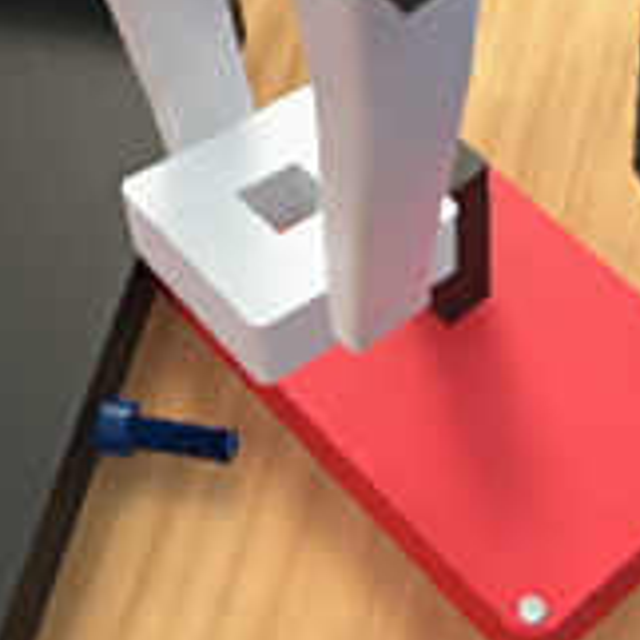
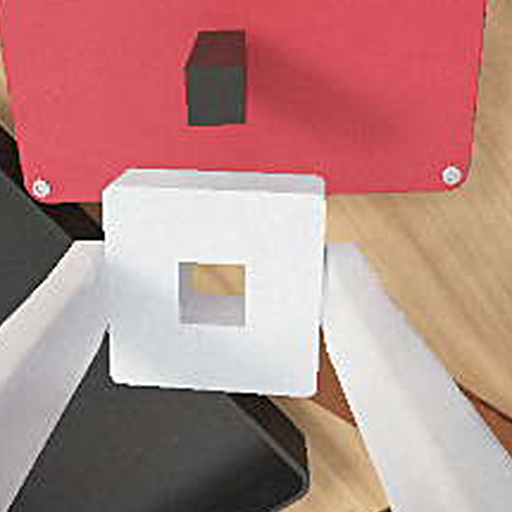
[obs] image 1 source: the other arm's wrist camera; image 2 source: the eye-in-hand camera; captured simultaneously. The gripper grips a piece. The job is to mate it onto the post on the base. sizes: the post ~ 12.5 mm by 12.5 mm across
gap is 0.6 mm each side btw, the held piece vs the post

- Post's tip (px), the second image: [215, 96]
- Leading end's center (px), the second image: [222, 266]
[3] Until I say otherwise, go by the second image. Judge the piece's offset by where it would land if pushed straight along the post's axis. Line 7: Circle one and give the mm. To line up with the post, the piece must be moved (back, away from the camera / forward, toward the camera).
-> Forward, toward the camera, 37 mm
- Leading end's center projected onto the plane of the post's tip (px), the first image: [295, 270]
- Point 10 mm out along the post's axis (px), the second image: [213, 109]
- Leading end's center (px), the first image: [293, 257]
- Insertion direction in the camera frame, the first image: [0.05, 0.60, 0.80]
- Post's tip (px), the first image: [444, 162]
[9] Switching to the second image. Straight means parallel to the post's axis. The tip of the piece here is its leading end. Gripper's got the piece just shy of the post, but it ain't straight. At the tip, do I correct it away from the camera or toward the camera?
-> Toward
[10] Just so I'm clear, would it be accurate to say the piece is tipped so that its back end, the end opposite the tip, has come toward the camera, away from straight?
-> Yes
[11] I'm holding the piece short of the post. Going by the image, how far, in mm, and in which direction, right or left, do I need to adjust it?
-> 6 mm, left
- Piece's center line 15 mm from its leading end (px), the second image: [212, 292]
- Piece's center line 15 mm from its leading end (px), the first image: [288, 201]
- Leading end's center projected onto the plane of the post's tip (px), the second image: [223, 257]
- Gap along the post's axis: 5 mm
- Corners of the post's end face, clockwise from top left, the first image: [400, 161], [447, 127], [489, 163], [442, 198]
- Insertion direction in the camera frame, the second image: [0.02, -0.40, 0.91]
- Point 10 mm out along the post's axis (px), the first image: [443, 131]
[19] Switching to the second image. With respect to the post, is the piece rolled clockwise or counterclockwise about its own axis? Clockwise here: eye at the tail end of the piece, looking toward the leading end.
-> Clockwise
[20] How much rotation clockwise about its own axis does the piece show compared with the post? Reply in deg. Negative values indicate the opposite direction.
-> 3
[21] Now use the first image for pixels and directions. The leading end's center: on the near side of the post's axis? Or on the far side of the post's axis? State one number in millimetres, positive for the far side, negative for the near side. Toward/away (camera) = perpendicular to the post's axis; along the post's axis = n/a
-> -22
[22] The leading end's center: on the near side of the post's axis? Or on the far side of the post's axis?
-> Near side
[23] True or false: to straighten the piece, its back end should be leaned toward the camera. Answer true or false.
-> true
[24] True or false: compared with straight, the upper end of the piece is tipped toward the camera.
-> False
